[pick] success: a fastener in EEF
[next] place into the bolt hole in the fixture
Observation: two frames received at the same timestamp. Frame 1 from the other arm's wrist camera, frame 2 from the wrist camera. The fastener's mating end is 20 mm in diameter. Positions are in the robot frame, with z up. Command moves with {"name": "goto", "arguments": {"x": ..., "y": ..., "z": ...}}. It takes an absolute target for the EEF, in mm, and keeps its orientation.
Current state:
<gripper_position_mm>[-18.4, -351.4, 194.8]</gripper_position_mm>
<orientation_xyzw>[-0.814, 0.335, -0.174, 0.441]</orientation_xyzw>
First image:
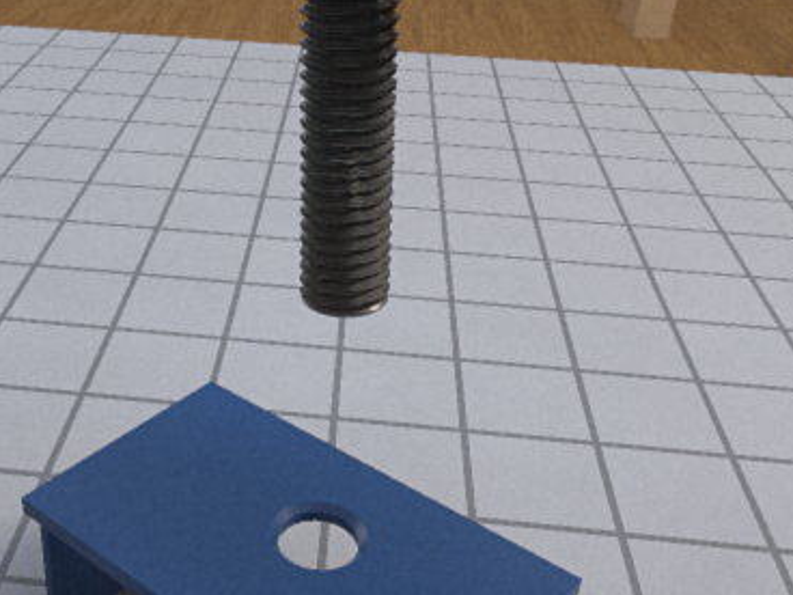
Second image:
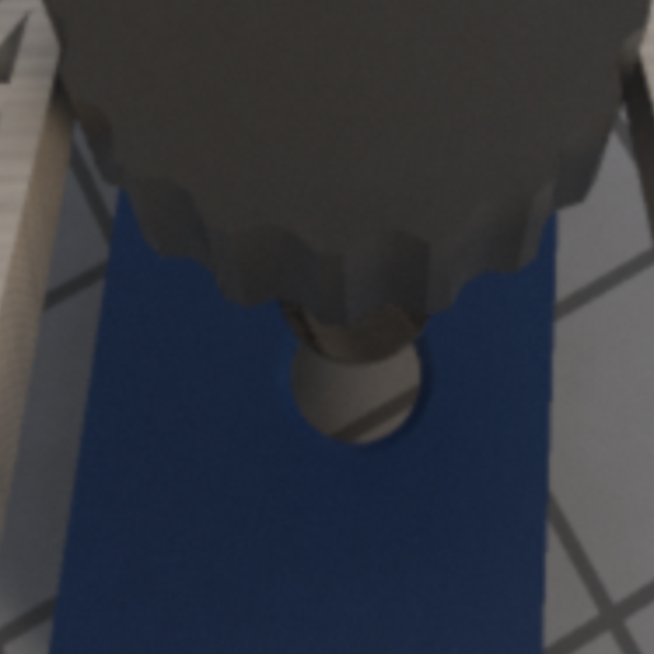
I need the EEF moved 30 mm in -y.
{"name": "goto", "arguments": {"x": -18.4, "y": -381.4, "z": 194.8}}

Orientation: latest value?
[-0.814, 0.335, -0.174, 0.441]

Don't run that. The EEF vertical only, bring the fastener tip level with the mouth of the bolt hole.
{"name": "goto", "arguments": {"x": -18.4, "y": -351.4, "z": 126.3}}
